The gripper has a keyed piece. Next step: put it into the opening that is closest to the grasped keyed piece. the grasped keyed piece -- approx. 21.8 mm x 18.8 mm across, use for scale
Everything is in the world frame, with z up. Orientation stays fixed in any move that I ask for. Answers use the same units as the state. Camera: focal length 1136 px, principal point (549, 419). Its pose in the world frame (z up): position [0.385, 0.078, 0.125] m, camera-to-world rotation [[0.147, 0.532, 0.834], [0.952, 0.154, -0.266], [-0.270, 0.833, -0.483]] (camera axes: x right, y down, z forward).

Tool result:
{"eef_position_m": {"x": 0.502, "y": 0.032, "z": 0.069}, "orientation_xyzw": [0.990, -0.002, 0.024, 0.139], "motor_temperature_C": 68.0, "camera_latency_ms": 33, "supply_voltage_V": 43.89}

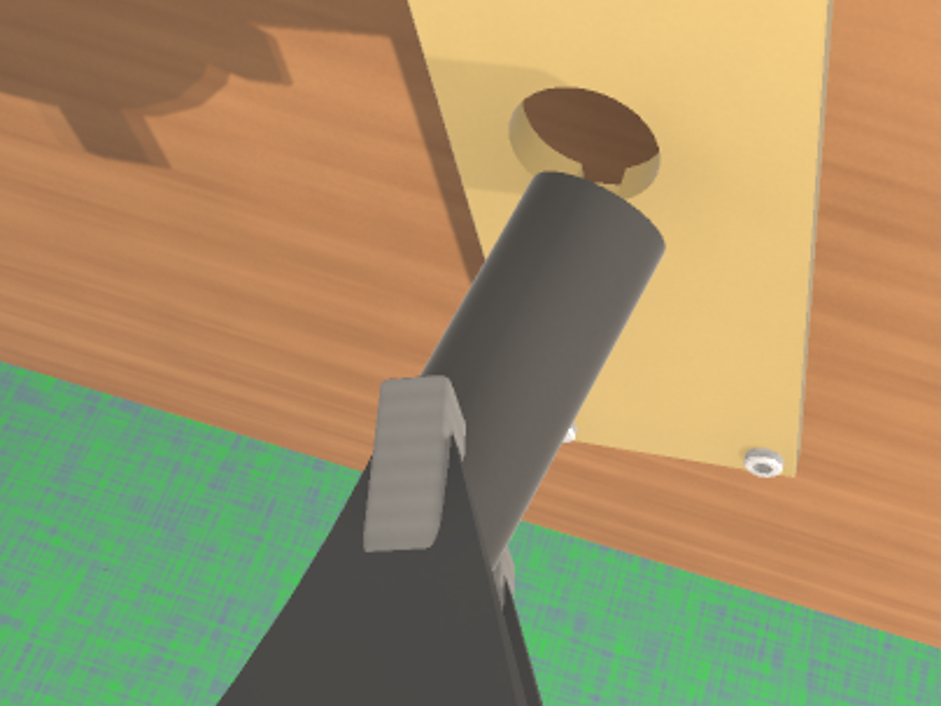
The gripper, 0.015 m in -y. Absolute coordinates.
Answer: {"x": 0.502, "y": 0.017, "z": 0.069}
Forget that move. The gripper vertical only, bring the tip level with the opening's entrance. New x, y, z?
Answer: {"x": 0.502, "y": 0.032, "z": 0.058}
